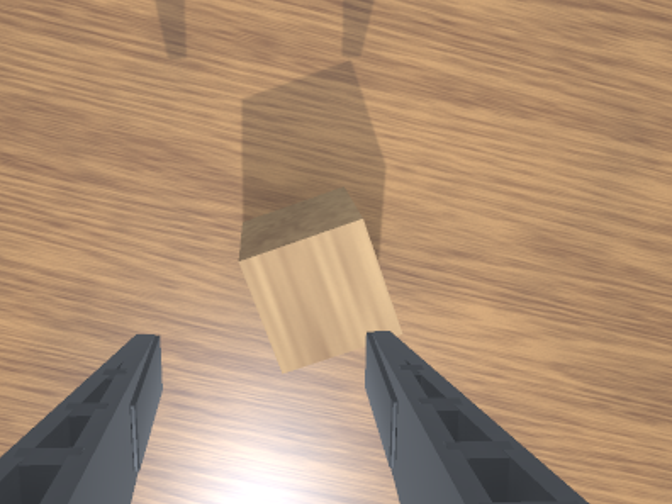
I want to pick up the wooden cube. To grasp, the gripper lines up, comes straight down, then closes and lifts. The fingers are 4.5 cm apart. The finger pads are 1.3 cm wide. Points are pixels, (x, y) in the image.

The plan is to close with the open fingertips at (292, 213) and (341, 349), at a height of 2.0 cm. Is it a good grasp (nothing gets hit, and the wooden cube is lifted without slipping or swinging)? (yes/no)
yes
